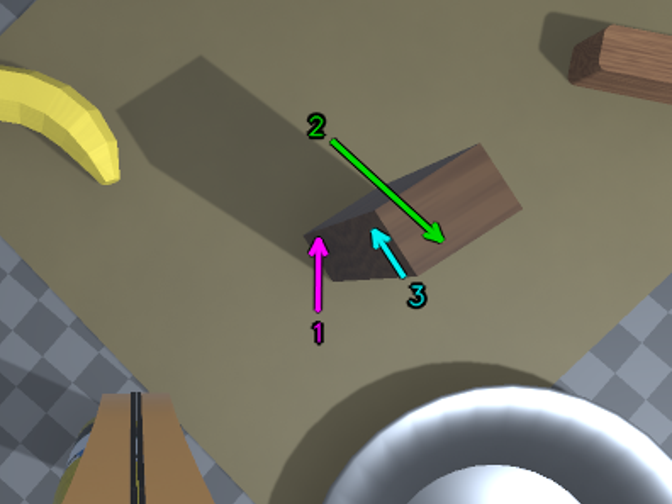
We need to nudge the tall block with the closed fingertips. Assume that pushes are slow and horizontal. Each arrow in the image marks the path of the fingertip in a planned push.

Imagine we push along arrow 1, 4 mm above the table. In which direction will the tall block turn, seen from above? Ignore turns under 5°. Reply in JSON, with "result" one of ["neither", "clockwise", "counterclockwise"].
{"result": "clockwise"}

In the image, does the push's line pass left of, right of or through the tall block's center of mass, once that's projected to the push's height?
Left of it

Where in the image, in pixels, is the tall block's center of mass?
[393, 224]
